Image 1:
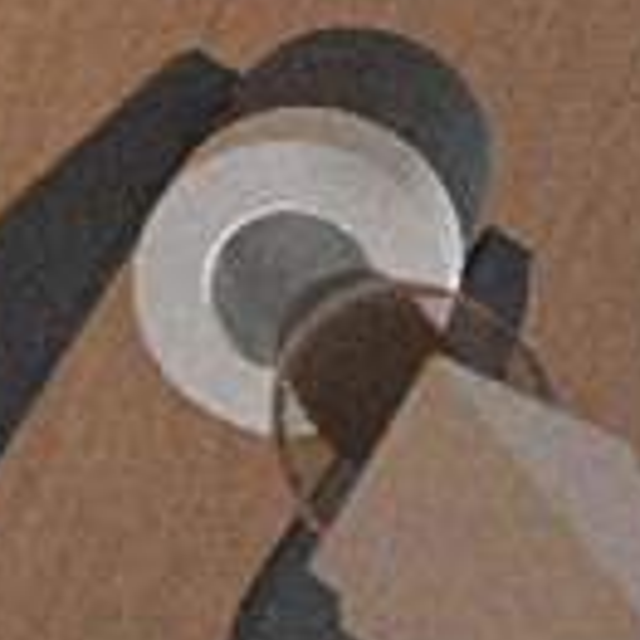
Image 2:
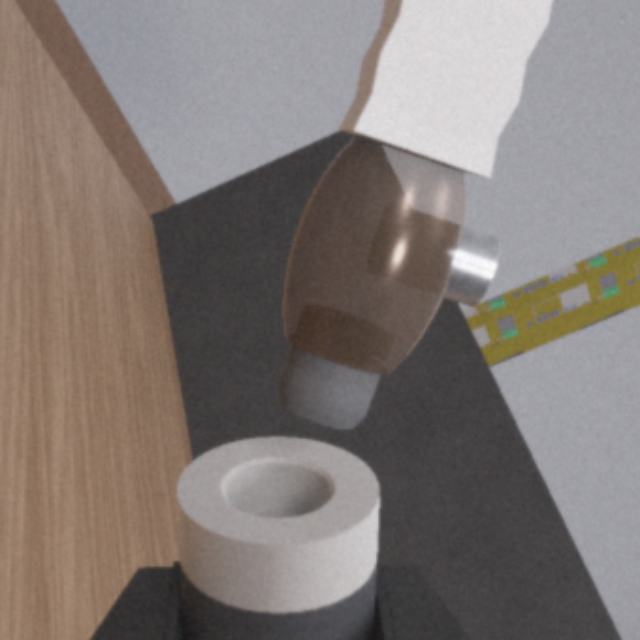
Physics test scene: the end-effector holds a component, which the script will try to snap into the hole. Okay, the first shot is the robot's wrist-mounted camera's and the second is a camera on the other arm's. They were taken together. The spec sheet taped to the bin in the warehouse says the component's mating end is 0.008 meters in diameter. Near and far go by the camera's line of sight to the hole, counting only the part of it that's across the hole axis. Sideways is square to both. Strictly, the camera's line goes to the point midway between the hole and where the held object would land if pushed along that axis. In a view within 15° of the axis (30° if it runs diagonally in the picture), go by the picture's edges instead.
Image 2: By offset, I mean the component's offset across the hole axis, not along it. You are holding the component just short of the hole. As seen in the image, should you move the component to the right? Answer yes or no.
No
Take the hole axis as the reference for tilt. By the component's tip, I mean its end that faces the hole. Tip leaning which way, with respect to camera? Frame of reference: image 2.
Toward the camera.
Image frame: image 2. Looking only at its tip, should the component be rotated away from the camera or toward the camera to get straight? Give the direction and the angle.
Away from the camera, 14°
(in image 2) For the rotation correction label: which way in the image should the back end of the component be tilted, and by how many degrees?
Left, 19°
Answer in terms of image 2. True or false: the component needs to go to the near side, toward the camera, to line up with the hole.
True
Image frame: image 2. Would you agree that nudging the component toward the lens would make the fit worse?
No
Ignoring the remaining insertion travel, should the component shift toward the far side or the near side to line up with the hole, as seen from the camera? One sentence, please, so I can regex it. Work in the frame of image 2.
It should shift toward the near side.
